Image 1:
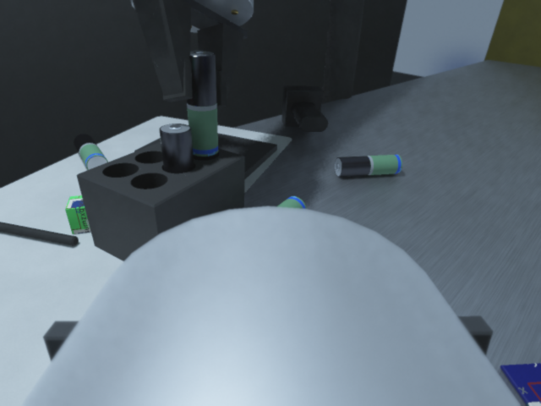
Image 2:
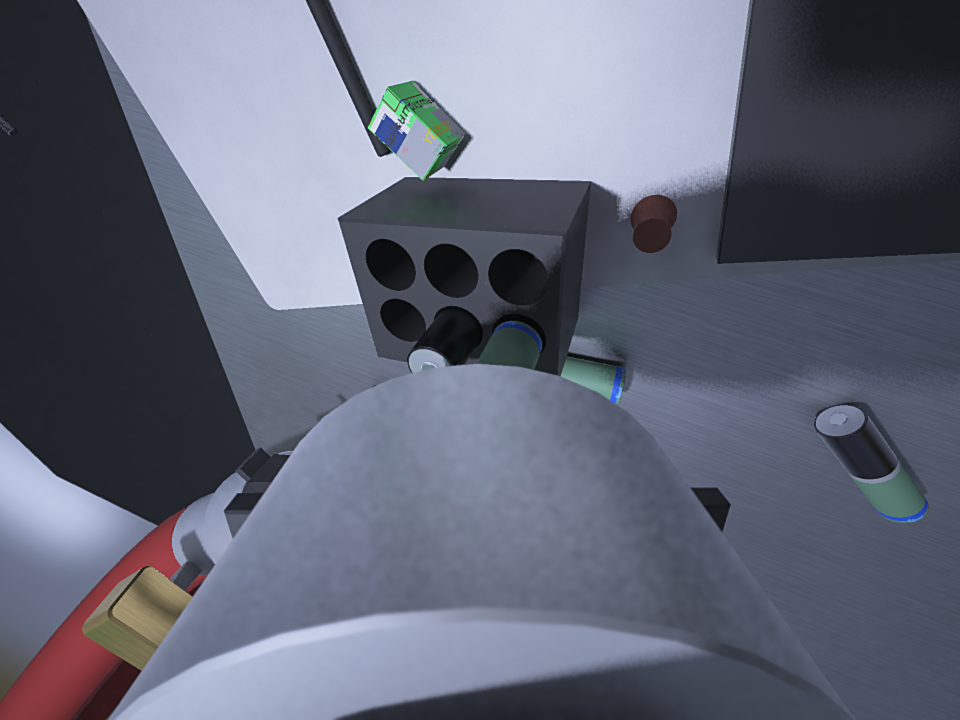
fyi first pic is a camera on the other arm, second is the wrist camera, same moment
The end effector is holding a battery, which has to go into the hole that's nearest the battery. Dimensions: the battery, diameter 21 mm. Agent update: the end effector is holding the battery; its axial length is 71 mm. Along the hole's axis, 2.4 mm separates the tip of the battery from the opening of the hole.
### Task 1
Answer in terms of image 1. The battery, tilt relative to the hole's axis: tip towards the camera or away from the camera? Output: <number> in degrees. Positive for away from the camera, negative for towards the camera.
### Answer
0
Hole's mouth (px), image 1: [204, 154]
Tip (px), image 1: [204, 151]
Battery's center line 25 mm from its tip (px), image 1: [202, 119]
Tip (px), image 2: [517, 341]
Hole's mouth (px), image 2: [518, 337]
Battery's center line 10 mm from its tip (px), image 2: [510, 356]
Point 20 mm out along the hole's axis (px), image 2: [504, 367]
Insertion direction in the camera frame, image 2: [0.34, -0.61, 0.72]
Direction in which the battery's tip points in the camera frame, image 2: [0.33, -0.61, 0.72]
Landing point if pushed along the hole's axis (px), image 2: [518, 338]
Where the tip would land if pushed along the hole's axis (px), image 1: [204, 154]
